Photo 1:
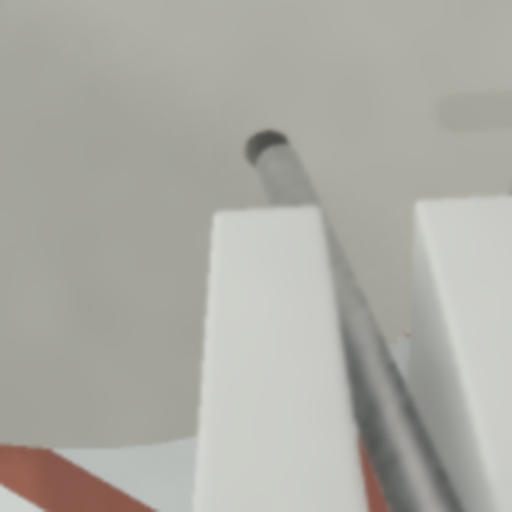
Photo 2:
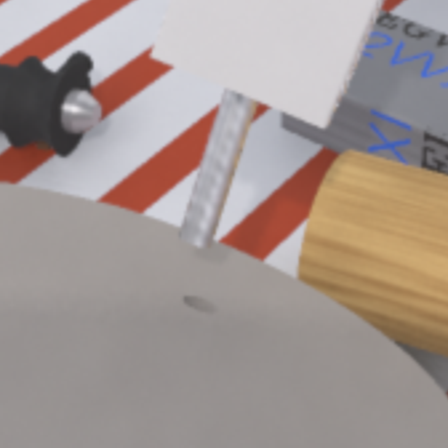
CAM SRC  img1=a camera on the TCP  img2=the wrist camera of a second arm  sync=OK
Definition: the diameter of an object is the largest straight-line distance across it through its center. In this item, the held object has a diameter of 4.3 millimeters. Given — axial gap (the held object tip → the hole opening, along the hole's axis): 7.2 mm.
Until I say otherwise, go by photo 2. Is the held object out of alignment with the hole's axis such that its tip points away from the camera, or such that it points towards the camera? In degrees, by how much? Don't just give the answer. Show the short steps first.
If it were straight, the held object would be seen about 72° from end-on
It's seen about 78° from end-on
Its rear end leans 78 - 72 = 6° away from the camera, so its tip points towards the camera
Final answer: towards, 6°
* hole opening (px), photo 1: x=267, y=150
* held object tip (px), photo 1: x=278, y=165
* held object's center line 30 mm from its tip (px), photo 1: x=376, y=395
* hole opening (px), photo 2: x=200, y=304
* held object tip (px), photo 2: x=194, y=241
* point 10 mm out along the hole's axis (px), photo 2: x=227, y=231
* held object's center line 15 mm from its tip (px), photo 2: x=231, y=124
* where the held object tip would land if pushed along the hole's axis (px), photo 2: x=175, y=293
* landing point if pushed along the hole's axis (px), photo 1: x=269, y=120
